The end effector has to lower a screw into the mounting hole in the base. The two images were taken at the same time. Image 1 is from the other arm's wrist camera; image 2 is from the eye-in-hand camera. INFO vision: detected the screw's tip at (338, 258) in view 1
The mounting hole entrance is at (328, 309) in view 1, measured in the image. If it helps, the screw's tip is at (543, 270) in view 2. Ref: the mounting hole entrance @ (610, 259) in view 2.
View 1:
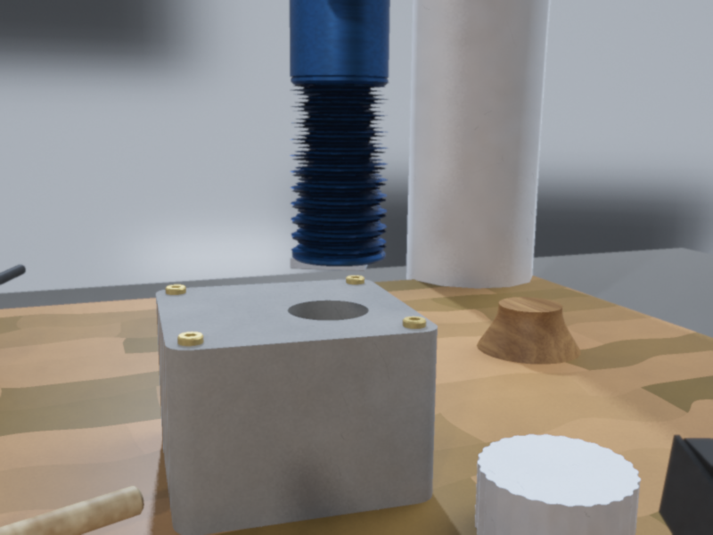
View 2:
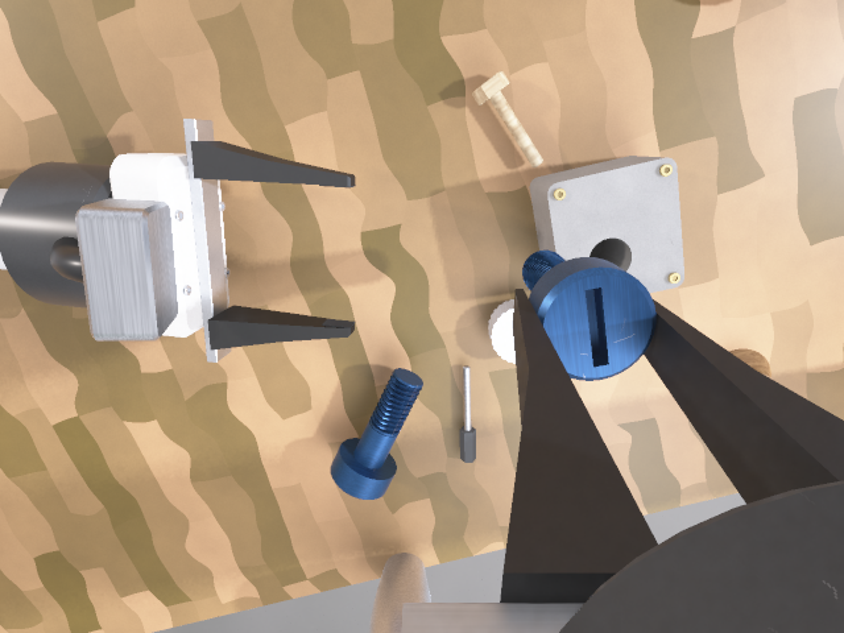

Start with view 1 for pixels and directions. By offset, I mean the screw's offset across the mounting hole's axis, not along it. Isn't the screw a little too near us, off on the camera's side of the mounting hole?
Yes
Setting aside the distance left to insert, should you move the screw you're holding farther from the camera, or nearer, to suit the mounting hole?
Farther
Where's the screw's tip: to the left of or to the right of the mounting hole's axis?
right
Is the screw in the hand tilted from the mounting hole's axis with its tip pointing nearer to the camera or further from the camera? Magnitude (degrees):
0°
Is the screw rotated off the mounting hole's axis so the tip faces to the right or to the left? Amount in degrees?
0°
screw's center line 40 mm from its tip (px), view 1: (339, 56)
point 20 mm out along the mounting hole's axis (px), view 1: (328, 233)
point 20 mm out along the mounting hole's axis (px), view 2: (625, 268)
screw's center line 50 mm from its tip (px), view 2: (573, 302)
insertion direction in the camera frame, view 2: [0.00, -0.31, 0.95]
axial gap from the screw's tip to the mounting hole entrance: 20.6 mm
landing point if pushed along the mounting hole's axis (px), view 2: (533, 261)
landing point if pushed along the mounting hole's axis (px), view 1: (338, 354)
